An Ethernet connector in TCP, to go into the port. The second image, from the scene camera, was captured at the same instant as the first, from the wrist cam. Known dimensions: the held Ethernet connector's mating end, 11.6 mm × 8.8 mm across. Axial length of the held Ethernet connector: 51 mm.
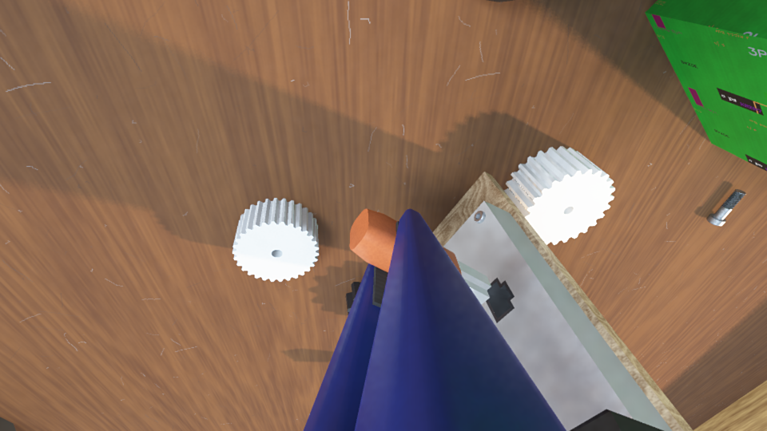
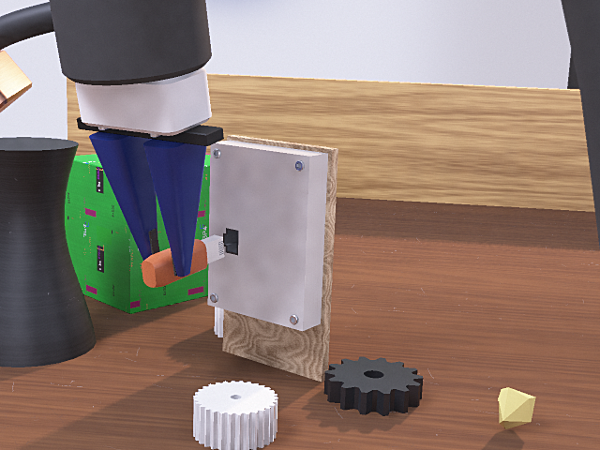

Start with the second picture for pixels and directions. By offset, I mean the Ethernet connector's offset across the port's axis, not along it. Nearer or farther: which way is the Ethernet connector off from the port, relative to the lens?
Farther

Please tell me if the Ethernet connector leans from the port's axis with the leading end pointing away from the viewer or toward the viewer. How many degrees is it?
6° toward

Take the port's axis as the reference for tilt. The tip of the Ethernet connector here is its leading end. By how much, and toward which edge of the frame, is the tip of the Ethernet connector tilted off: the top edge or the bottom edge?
6° toward the top edge

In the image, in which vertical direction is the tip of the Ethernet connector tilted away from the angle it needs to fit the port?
Up

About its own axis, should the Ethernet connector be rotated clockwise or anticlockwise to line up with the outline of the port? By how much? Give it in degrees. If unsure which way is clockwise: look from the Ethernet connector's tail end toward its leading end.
0°

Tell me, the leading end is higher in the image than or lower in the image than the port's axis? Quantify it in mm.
0.5 mm lower

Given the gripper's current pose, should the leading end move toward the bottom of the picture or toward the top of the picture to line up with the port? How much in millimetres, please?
0.5 mm up
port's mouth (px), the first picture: x=497, y=299
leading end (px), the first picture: x=478, y=290
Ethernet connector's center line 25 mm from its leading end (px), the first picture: x=424, y=262
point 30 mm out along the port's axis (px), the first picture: x=434, y=280
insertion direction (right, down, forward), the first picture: [0.83, 0.32, 0.45]
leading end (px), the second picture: x=219, y=245
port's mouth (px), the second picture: x=232, y=241
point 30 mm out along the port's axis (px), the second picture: x=195, y=250
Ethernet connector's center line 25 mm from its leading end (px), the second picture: x=186, y=259
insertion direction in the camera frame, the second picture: [0.59, -0.15, 0.79]
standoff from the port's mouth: 9.7 mm
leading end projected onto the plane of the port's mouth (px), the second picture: x=231, y=242
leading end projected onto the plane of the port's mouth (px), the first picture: x=497, y=296

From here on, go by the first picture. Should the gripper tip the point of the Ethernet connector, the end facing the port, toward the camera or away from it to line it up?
Away from it

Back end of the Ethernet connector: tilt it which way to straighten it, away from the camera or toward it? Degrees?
Toward the camera, 4°
